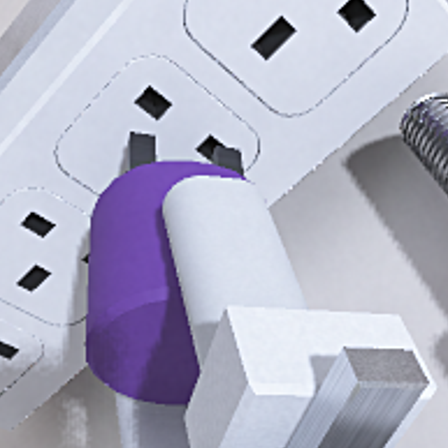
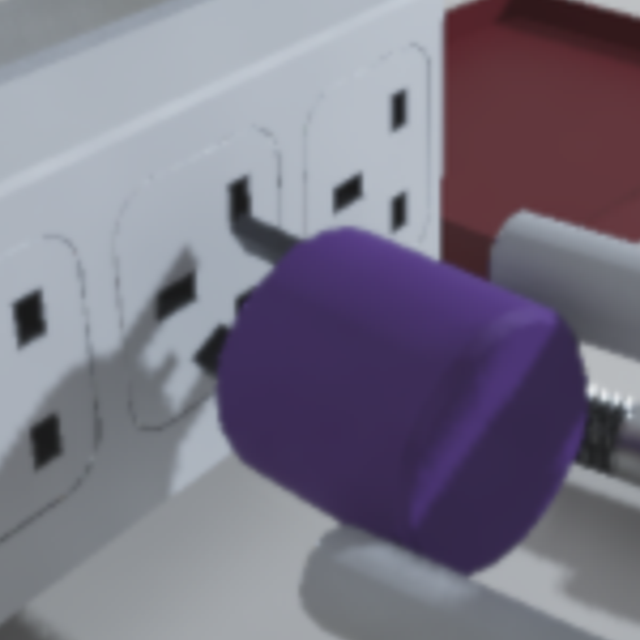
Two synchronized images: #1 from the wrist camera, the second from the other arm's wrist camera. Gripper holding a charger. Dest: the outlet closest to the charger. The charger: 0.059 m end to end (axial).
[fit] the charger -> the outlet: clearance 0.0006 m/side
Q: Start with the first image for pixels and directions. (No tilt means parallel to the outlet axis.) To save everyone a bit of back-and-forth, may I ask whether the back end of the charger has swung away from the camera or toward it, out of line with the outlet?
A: Away
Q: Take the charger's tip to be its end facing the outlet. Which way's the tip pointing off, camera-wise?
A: Toward the camera.
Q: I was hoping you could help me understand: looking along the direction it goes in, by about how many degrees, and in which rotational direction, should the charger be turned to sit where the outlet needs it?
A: 31° clockwise
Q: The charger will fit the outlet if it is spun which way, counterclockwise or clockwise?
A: clockwise
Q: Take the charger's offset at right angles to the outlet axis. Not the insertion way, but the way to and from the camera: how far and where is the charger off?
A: 4 mm too far from the camera
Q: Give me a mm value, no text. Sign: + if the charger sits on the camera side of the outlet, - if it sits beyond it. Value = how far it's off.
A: -4
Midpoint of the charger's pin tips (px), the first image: [175, 174]
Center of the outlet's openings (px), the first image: [159, 152]
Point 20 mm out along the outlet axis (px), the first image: [170, 197]
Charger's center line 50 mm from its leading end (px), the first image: [185, 323]
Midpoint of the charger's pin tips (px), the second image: [236, 311]
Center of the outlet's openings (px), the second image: [206, 279]
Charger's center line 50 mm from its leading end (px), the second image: [458, 426]
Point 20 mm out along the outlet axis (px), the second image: [299, 313]
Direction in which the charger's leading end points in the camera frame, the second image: [-0.73, -0.32, 0.60]
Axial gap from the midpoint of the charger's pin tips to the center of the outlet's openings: 6 mm
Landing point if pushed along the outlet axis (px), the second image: [208, 301]
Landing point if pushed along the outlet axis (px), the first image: [171, 161]
